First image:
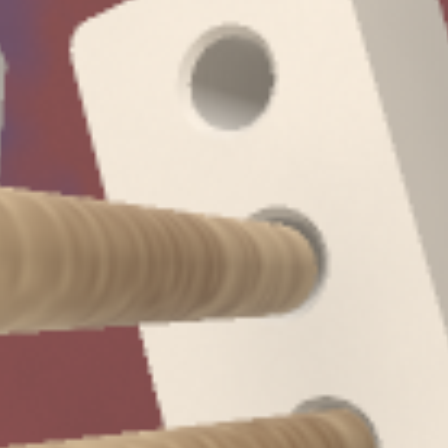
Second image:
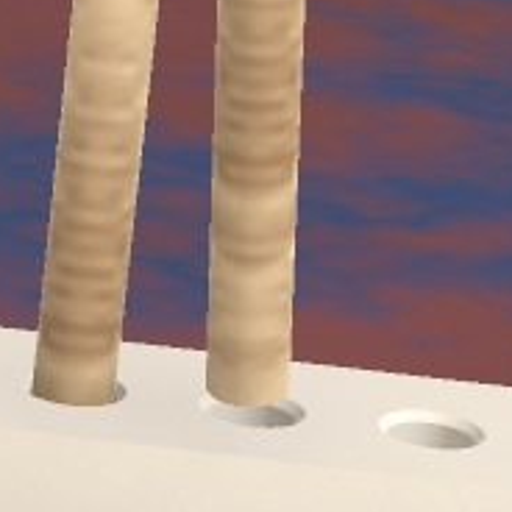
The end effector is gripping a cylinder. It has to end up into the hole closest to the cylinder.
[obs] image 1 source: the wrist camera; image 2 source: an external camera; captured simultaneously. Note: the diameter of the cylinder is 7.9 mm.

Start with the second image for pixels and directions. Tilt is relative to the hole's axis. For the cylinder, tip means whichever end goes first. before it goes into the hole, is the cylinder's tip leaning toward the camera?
no
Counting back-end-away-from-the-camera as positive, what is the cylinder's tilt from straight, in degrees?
-9 degrees
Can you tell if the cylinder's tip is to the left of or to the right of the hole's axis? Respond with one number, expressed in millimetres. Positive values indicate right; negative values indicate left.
-0.7
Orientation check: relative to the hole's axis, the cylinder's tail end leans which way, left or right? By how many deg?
Left, 4°
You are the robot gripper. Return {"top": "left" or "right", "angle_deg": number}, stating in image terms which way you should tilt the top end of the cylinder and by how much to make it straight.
{"top": "right", "angle_deg": 4}
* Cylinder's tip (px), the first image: [272, 269]
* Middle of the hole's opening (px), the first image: [275, 265]
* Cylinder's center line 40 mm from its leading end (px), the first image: [58, 262]
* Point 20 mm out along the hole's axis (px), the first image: [149, 254]
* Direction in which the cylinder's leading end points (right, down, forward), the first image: [0.25, -0.01, 0.97]
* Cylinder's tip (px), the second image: [247, 387]
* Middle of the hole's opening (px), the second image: [252, 408]
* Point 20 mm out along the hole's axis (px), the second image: [277, 209]
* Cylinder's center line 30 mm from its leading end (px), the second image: [257, 100]
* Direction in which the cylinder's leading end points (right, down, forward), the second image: [0.00, 0.89, 0.46]
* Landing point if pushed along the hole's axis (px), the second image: [244, 410]
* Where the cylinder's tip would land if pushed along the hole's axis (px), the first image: [285, 270]
